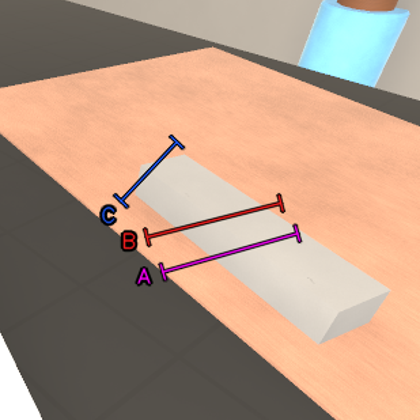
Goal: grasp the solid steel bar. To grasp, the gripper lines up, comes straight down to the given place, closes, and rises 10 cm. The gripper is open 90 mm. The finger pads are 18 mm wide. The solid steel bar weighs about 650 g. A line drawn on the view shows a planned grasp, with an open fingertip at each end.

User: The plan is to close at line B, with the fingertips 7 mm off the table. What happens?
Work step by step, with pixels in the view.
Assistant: Open fingertips: [147, 237] and [280, 203]
Way in: clear.
The fingers overlap it by 13 mm from their tips.
Width at the pads: 32 mm
Once gripped, the pads press on it head-on.
Weight: about 650 g
Center of mass: [240, 233], 19 mm horizontally from the middle of where it's gripped
The pads can hold that.
Answer: It's held firmly, and lifts cleanly.
